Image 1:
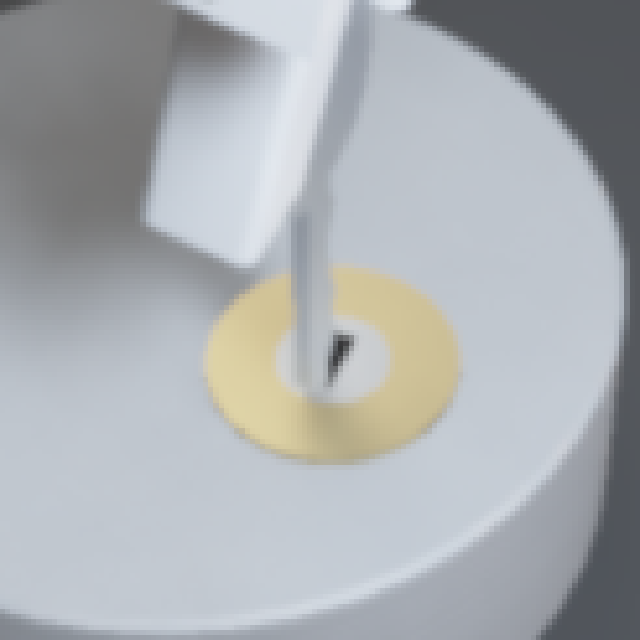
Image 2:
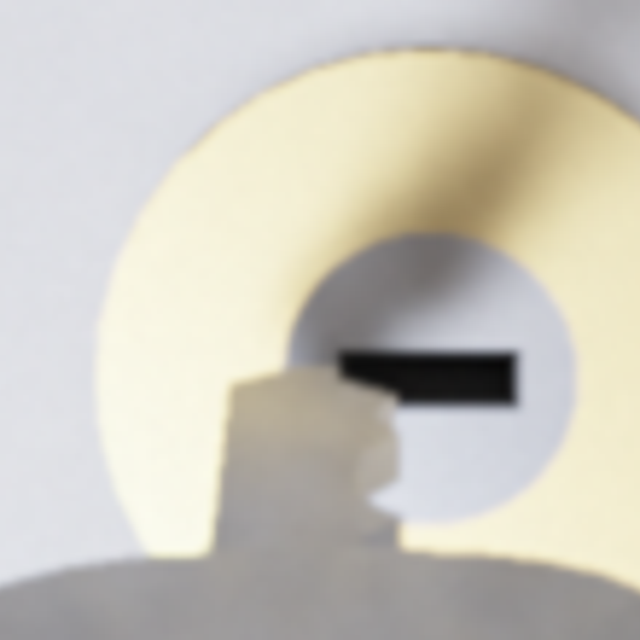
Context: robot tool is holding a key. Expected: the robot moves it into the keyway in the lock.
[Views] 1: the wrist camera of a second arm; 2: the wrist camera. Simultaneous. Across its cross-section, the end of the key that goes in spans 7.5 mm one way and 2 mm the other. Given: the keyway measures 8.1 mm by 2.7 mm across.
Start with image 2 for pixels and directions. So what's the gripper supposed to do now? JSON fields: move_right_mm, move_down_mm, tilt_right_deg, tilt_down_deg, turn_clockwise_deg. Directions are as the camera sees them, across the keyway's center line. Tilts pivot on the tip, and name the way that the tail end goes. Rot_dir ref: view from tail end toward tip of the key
{"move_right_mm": 5.1, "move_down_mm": -0.1, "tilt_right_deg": -3, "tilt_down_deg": 1, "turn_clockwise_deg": 0}
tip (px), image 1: [316, 382]
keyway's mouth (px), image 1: [332, 359]
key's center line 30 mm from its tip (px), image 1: [313, 190]
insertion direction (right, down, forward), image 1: [0.00, 0.61, 0.79]
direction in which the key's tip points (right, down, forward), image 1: [-0.01, 0.65, 0.76]
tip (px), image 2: [312, 388]
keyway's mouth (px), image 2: [429, 379]
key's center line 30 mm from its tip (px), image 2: [309, 573]
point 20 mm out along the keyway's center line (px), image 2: [415, 497]
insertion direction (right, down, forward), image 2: [0.00, -0.09, 1.00]
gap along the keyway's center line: 1.5 mm
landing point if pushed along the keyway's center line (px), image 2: [314, 380]
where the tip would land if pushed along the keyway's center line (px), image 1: [316, 390]
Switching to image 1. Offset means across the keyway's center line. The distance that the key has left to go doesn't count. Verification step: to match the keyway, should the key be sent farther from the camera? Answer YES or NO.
YES
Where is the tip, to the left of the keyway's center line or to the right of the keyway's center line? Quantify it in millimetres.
left, 2.0 mm
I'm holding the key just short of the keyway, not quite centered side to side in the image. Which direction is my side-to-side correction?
Rightward.
